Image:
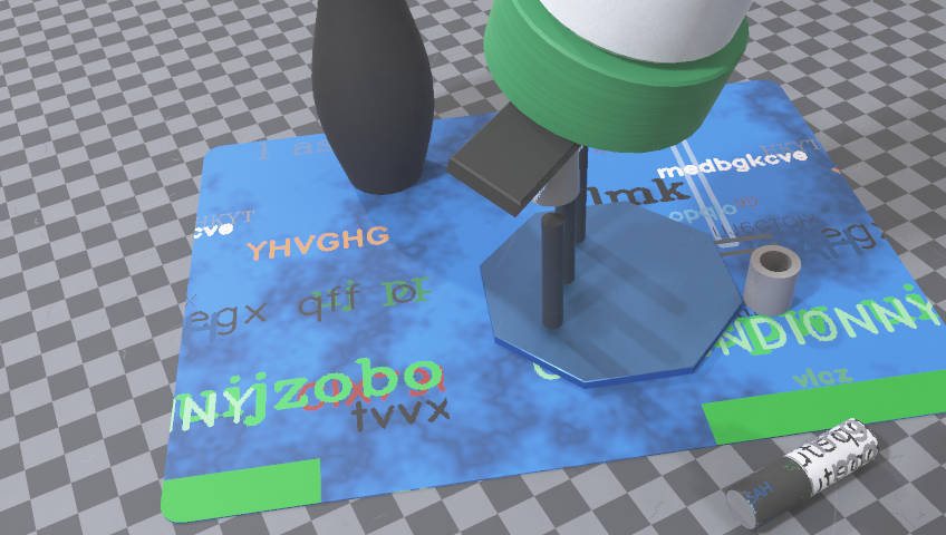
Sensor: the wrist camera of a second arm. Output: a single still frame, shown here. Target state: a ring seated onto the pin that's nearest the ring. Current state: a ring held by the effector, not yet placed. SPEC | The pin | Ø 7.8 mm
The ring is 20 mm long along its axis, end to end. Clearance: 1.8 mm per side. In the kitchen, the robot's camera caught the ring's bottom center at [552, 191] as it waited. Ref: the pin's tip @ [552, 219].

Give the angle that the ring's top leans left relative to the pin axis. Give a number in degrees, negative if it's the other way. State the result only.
+2
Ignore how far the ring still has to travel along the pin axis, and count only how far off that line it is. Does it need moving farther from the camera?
No.
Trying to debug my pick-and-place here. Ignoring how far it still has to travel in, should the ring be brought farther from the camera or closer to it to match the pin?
Closer
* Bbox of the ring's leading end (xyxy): [525, 175, 579, 207]
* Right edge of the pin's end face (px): [564, 219]
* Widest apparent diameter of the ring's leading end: 54 px
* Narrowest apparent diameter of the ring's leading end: 32 px
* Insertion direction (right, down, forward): [0.06, 0.73, 0.68]
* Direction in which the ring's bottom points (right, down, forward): [0.09, 0.75, 0.65]
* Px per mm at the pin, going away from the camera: 1.9
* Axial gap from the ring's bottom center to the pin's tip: 9.1 mm
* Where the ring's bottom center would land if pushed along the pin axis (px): [552, 212]
